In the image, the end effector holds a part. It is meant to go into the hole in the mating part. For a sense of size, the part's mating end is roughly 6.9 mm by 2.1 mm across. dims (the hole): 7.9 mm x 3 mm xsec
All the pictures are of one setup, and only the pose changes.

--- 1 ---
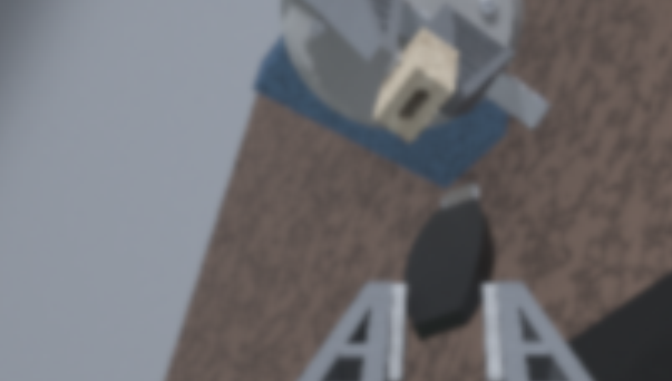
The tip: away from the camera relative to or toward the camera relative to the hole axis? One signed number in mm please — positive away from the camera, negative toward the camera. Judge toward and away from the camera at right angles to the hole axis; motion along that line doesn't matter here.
7
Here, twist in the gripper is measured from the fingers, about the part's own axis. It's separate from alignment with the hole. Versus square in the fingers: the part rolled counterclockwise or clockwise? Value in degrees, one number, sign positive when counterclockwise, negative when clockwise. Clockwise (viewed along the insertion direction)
23.5
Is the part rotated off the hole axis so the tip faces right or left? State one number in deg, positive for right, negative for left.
2.5
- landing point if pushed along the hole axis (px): [464, 144]
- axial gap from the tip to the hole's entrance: 22 mm

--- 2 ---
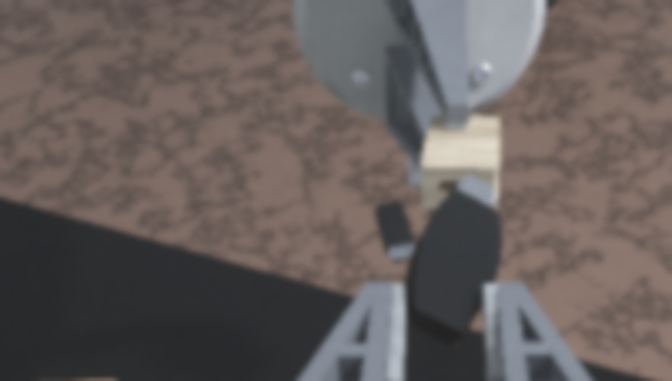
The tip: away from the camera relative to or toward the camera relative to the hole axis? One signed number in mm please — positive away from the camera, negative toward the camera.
-5
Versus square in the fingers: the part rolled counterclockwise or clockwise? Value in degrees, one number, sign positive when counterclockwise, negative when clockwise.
-26.1
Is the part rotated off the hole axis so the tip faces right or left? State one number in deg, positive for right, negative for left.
5.2
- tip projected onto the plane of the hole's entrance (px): [480, 163]
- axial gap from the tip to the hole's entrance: 9 mm

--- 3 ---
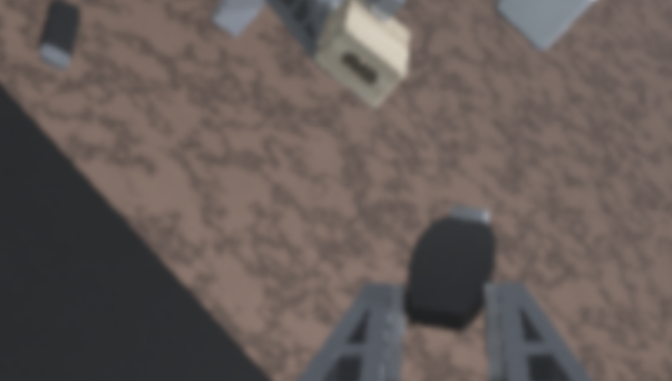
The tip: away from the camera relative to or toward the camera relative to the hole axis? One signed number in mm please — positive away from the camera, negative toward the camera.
21
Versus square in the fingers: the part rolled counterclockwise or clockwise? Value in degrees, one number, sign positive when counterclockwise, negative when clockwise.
-6.6
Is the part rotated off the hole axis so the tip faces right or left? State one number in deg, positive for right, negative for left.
7.4
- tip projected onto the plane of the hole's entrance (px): [468, 181]
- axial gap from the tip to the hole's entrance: 12 mm
